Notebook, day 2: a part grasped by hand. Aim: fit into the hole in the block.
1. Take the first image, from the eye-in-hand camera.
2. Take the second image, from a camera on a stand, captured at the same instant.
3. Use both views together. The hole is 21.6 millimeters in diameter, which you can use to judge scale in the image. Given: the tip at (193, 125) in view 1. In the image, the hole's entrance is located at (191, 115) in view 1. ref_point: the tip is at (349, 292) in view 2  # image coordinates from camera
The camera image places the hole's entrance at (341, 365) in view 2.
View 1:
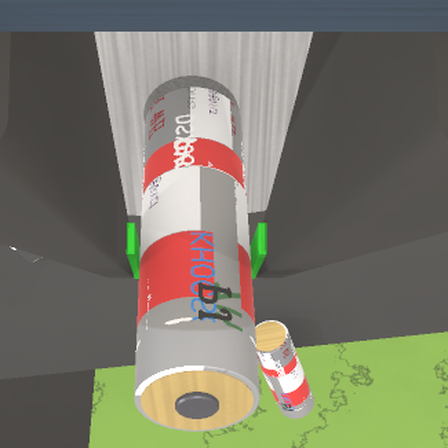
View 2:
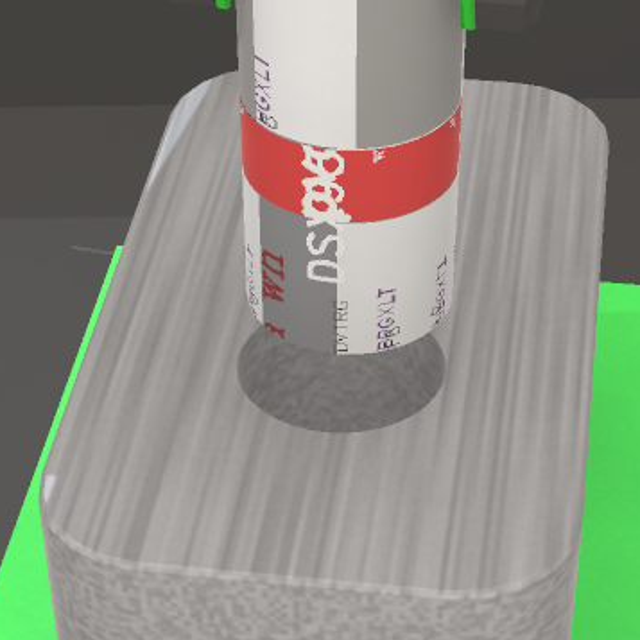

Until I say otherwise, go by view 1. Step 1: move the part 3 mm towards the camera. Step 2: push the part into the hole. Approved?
No. That move goes the wrong way. Move the part 3 mm away from the camera. Then guide it straight in.
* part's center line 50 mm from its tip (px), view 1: (195, 307)
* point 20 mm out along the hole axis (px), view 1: (191, 176)
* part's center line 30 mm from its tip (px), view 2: (351, 31)
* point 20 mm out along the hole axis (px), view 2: (341, 202)
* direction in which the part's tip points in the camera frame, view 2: [0.00, 0.72, 0.69]
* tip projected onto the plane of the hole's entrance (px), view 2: (349, 347)
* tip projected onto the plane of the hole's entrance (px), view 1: (193, 104)
